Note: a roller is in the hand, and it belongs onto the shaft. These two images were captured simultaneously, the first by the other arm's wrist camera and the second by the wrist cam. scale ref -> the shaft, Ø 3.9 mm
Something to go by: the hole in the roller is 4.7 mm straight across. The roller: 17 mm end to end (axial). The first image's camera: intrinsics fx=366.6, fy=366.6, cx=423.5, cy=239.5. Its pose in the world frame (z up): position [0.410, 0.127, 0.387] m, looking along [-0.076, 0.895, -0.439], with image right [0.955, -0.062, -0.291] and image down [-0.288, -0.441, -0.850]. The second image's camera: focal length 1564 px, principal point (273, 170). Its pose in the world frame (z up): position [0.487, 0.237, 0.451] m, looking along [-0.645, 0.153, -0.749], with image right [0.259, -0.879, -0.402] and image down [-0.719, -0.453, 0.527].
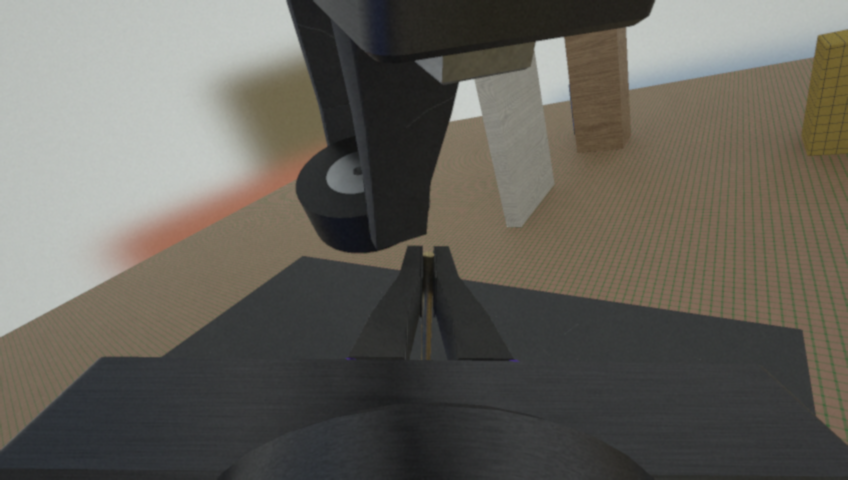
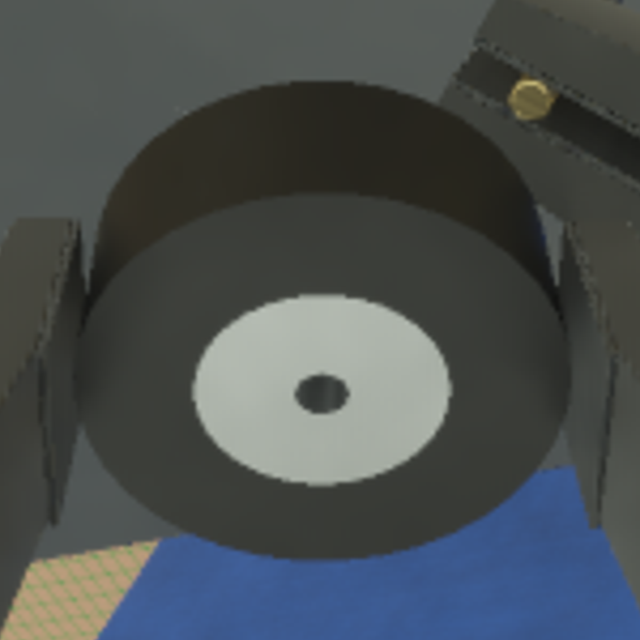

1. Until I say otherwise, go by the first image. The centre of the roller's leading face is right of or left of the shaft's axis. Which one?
left
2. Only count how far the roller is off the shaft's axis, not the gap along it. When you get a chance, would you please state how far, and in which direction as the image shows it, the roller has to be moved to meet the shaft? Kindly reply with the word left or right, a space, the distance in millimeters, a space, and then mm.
right 19.8 mm
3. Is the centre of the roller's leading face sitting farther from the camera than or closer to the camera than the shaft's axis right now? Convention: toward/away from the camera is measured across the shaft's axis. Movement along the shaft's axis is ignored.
farther
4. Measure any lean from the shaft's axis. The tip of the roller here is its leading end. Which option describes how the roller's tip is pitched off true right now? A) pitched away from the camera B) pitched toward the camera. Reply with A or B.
A
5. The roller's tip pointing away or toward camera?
away
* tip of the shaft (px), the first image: (428, 253)
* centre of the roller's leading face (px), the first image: (372, 209)
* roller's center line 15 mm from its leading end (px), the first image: (361, 176)
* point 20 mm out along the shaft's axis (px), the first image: (429, 200)
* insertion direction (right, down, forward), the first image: [-0.02, 0.90, 0.44]
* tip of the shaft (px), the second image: (530, 101)
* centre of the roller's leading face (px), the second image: (319, 266)
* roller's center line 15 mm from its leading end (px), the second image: (321, 374)
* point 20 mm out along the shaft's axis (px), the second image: (494, 157)
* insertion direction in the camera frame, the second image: [0.30, -0.28, 0.91]
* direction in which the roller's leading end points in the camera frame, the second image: [0.01, -0.57, 0.82]
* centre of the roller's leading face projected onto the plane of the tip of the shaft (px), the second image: (354, 223)
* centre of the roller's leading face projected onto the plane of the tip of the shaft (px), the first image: (373, 241)
